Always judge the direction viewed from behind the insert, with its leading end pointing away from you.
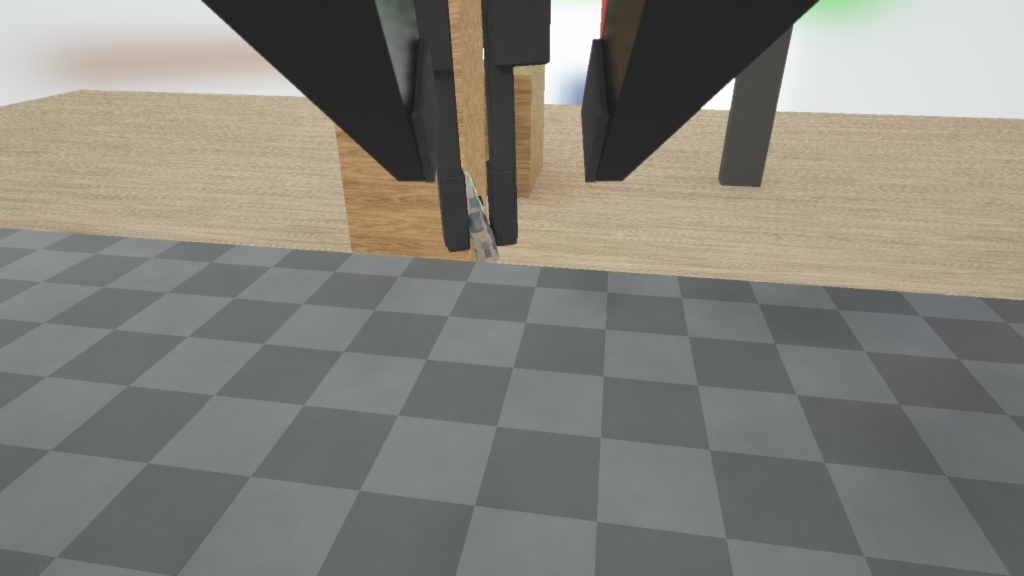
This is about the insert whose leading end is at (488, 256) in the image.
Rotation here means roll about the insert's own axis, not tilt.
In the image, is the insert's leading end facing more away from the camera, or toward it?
toward

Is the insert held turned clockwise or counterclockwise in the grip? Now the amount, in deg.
10.3 degrees clockwise
